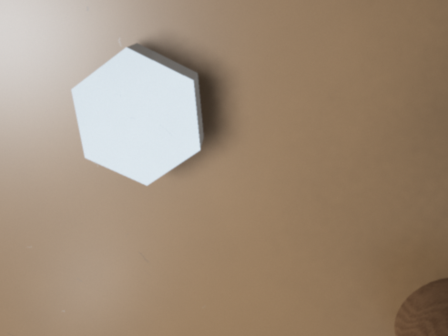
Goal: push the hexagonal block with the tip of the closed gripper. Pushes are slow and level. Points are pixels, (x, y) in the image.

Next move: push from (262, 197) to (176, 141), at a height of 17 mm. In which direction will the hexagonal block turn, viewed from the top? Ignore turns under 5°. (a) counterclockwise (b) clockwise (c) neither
c
